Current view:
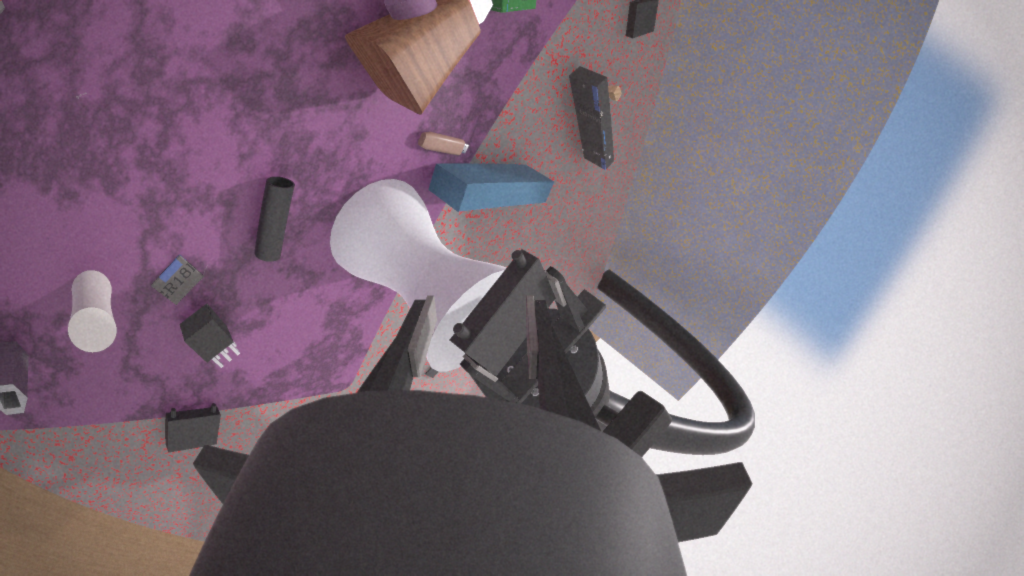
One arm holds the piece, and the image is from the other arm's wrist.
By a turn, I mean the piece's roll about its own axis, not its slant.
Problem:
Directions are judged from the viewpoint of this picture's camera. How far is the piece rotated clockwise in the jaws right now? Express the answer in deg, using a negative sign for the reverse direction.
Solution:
-6
